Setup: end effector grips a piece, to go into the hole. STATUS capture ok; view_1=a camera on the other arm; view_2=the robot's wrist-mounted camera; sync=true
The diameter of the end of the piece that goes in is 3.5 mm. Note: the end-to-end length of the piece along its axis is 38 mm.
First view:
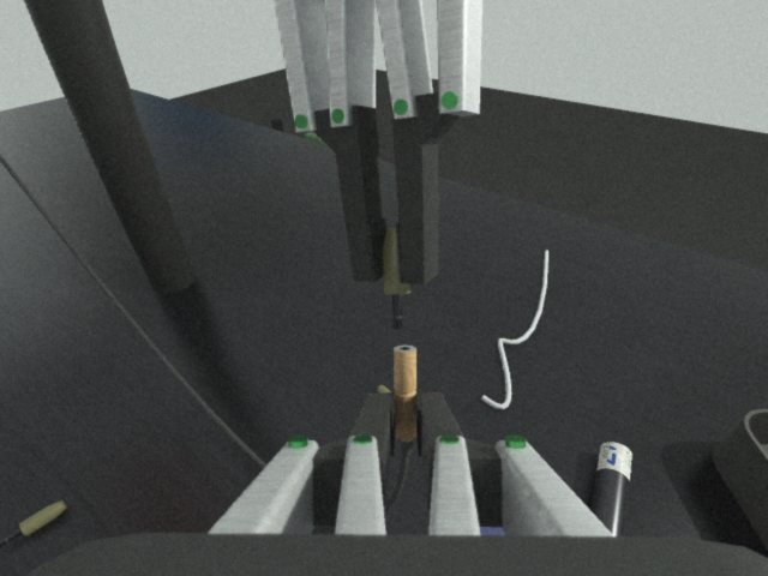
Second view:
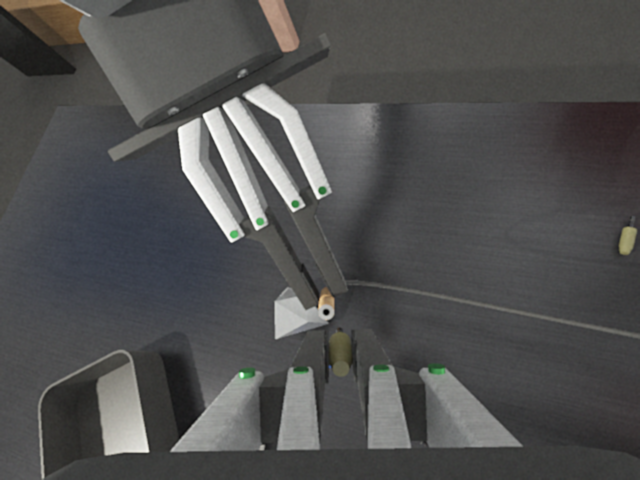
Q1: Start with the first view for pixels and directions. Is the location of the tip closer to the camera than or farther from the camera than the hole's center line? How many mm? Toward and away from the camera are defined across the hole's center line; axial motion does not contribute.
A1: 9.9 mm farther
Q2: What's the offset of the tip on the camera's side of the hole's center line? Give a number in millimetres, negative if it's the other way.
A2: -9.9
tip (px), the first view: [397, 328]
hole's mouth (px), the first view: [404, 348]
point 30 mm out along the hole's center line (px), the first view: [403, 265]
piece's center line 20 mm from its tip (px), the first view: [396, 276]
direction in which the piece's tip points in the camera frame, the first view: [0.02, 0.98, 0.17]
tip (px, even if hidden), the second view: [339, 330]
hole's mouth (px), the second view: [326, 312]
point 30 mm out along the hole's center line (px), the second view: [324, 336]
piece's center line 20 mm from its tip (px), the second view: [340, 348]
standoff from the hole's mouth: 4.9 mm
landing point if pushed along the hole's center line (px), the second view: [339, 326]
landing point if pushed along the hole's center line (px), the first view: [397, 340]
